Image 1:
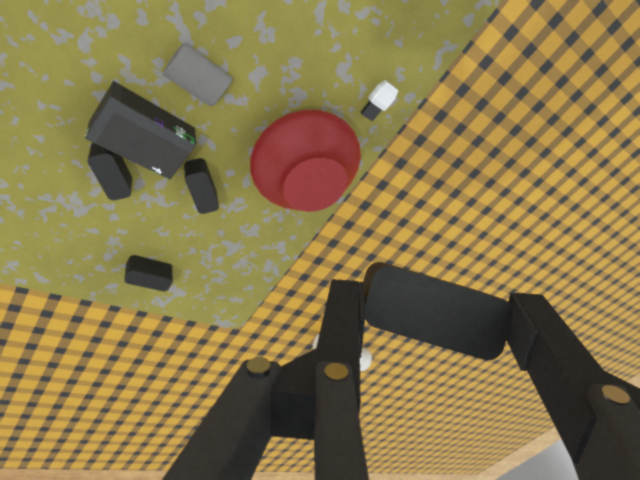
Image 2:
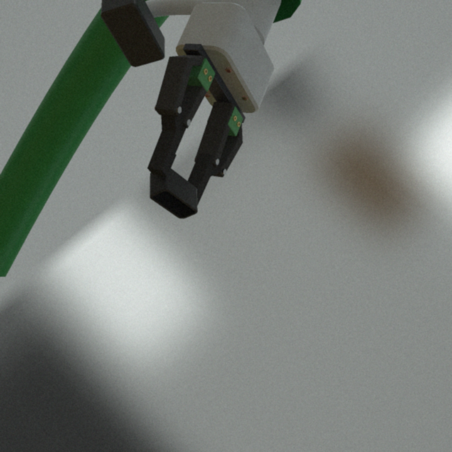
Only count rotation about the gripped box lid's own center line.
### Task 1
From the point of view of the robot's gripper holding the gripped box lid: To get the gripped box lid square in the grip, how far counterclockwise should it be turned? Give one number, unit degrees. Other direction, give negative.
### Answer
12

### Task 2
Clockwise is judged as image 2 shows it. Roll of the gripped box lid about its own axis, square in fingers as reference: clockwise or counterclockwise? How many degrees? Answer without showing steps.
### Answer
counterclockwise, 12 degrees

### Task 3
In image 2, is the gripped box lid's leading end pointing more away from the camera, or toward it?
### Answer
toward

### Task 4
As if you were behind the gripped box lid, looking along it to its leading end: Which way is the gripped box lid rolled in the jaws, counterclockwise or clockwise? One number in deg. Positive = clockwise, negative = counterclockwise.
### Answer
12

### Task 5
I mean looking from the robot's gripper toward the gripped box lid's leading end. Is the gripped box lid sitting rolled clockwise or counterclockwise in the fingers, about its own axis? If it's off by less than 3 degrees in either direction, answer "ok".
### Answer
clockwise
